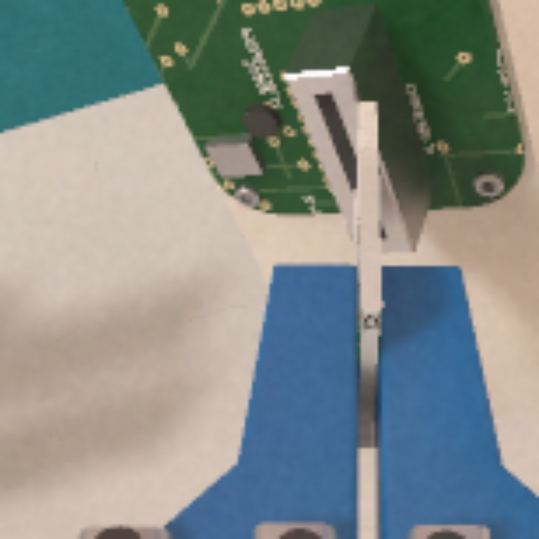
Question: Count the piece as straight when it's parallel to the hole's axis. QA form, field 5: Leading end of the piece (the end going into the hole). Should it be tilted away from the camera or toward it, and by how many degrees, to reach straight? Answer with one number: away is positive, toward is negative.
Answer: -5°
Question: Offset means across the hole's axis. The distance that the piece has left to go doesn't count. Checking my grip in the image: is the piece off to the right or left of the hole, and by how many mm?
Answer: Right, 2 mm
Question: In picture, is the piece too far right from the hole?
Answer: Yes
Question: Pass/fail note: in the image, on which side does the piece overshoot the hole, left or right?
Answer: Right
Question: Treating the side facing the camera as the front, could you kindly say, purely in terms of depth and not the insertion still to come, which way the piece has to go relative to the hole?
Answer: Toward the back
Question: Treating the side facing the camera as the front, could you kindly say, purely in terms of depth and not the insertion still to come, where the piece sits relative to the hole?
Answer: In front of it
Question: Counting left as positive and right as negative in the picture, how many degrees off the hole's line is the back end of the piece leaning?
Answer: -14°
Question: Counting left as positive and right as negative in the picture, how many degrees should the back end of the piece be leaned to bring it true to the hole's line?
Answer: 14°
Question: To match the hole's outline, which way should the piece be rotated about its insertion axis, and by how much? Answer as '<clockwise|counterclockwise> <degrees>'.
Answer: counterclockwise 19
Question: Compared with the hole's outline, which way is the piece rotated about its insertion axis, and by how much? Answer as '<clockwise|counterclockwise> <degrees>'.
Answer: clockwise 19
